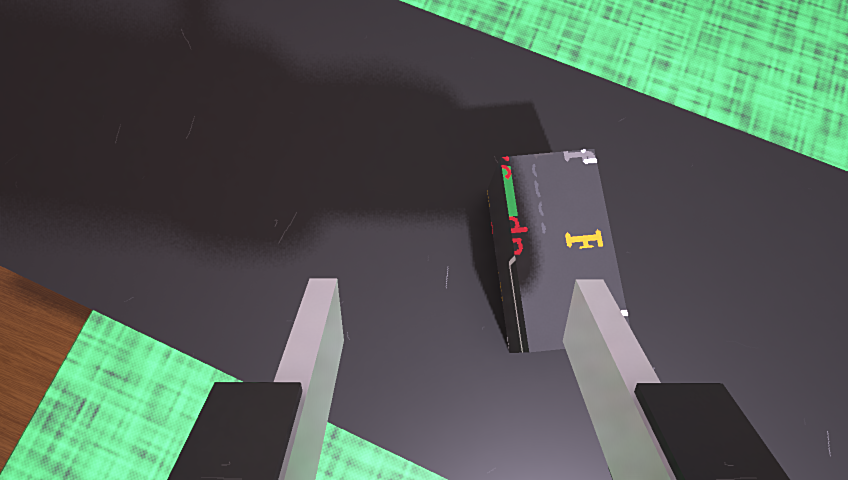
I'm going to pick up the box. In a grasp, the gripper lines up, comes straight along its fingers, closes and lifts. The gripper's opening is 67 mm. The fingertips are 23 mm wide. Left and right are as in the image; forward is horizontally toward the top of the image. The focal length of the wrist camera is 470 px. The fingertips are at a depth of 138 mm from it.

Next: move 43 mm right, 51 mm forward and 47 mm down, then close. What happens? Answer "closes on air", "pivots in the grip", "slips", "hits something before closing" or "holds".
holds
